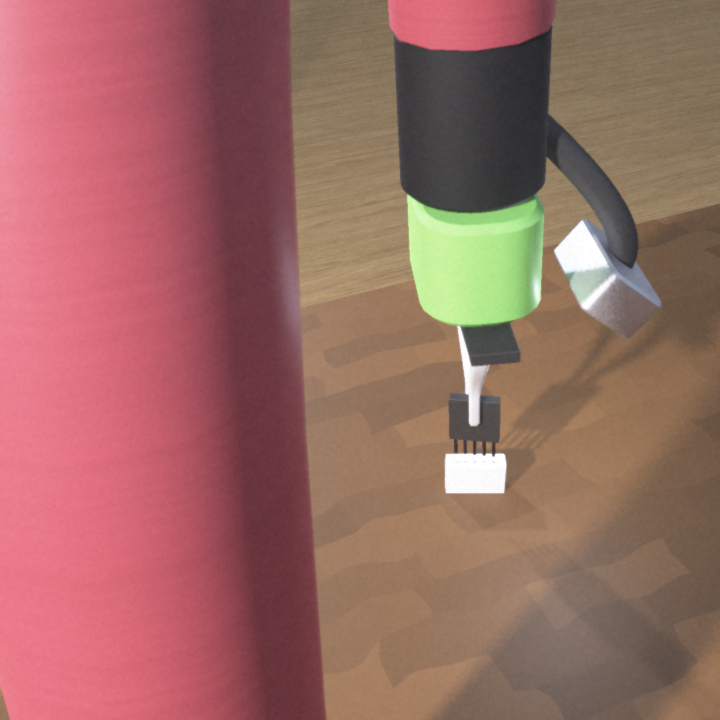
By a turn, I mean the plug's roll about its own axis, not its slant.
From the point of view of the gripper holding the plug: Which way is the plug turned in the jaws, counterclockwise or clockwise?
clockwise
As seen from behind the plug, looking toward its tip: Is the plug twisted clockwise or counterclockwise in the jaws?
clockwise
